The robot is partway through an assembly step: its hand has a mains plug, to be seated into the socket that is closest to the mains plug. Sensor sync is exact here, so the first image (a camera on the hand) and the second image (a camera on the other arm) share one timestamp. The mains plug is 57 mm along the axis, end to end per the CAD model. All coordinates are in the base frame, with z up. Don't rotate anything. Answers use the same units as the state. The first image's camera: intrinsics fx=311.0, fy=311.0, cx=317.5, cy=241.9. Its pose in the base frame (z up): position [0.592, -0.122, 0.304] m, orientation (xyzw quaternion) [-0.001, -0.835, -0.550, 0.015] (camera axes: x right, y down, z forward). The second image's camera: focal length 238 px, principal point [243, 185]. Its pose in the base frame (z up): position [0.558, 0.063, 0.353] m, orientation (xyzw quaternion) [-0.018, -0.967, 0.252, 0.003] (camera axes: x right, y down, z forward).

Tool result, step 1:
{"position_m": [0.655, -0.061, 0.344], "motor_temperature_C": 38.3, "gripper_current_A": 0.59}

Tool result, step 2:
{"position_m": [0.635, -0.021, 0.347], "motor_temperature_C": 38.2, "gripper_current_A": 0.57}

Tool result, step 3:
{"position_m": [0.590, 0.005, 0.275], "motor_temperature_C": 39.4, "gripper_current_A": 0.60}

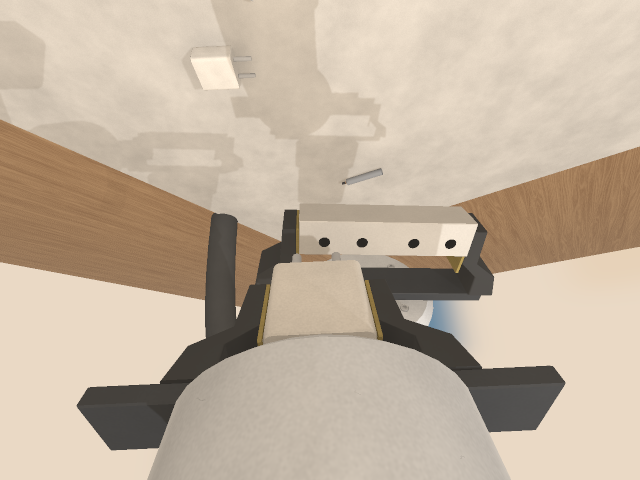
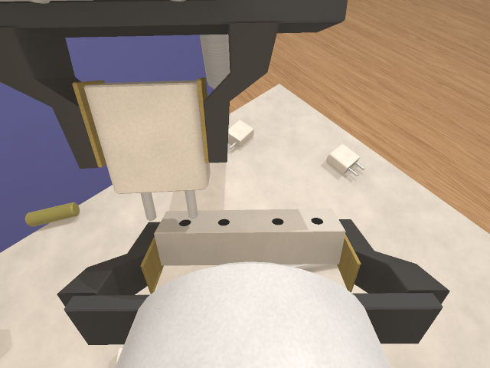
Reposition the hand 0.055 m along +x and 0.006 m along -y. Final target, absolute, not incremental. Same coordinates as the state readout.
[0.645, -0.001, 0.275]
